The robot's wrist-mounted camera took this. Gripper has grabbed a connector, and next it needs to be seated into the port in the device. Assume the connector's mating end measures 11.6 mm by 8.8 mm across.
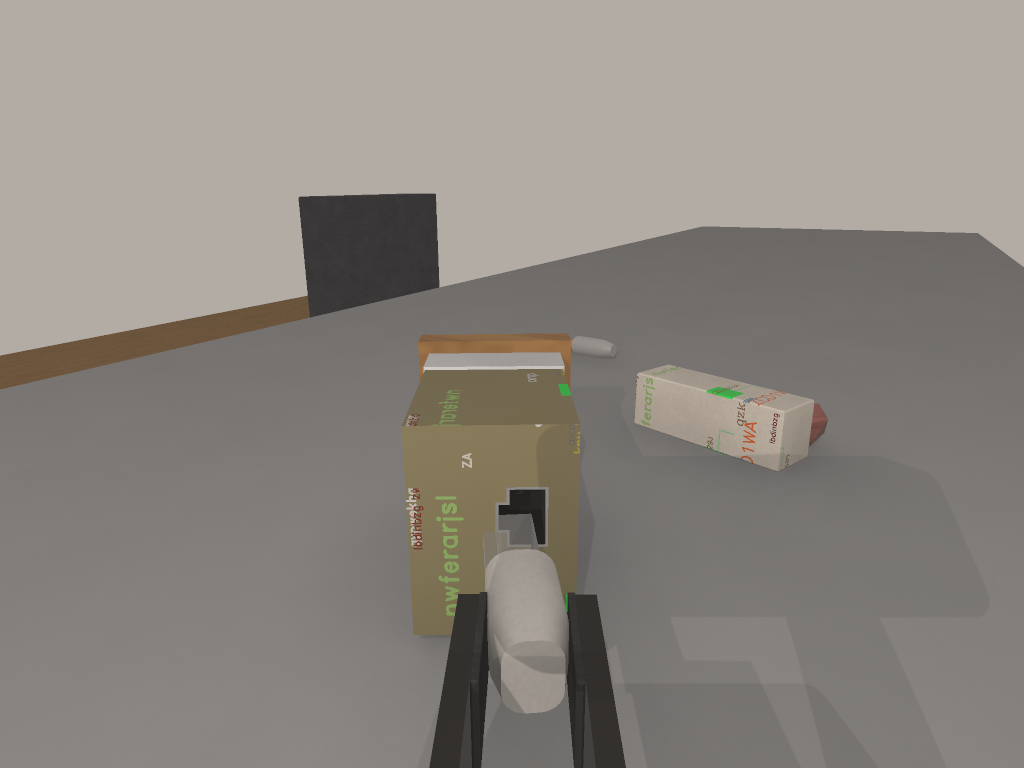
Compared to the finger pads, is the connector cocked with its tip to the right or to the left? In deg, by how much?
5 deg left

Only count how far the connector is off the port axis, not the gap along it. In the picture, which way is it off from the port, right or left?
left

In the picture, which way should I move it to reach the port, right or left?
right

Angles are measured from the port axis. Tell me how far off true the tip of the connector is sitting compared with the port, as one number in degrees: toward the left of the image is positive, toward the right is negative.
4°

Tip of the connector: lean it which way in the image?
Right

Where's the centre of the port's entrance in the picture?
(527, 517)

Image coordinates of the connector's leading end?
(513, 541)

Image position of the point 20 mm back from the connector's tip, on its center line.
(523, 608)

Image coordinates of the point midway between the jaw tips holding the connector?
(527, 631)

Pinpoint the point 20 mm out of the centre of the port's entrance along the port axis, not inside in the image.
(531, 573)

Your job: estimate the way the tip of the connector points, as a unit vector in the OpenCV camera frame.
[-0.07, -0.29, 0.95]

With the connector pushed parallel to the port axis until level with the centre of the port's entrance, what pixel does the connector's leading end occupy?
(512, 516)
